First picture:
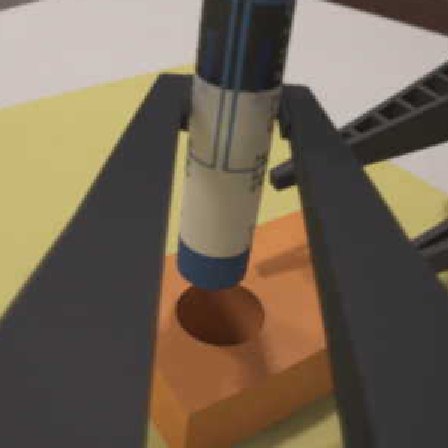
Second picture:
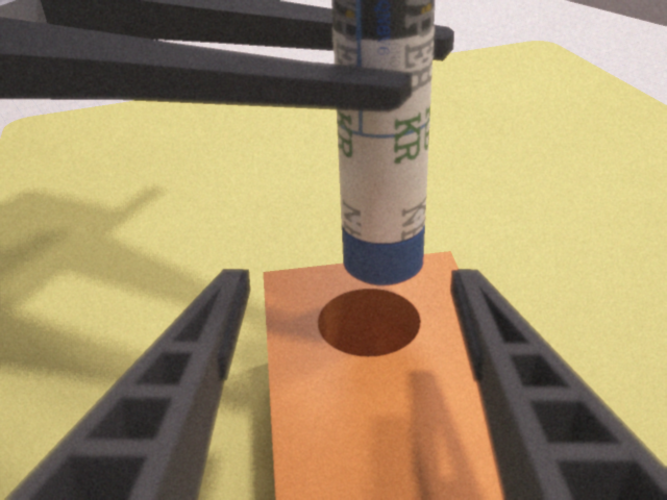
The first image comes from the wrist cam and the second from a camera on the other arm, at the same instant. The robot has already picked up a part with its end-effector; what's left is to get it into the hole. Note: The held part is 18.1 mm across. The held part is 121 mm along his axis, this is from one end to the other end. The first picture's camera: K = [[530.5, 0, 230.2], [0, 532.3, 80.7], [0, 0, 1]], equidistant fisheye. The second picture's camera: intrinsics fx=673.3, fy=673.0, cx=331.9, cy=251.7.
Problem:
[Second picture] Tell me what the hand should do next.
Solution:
Move the part 3.5 mm left and 2.7 mm toward the camera. Then slide it straight in.
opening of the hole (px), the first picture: [220, 311]
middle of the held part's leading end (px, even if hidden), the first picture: [211, 267]
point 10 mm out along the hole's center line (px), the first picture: [224, 286]
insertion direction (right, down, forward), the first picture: [-0.11, 0.90, 0.41]
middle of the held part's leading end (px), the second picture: [383, 263]
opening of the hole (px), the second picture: [368, 320]
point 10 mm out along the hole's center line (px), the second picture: [368, 287]
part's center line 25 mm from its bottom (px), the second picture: [383, 165]
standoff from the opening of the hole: 14.7 mm
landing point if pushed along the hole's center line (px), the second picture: [383, 313]
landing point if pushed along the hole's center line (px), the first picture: [206, 304]
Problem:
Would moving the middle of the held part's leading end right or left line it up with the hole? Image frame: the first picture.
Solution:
right
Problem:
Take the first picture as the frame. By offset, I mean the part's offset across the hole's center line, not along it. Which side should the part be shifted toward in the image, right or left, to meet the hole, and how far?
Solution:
Right, 4.0 mm
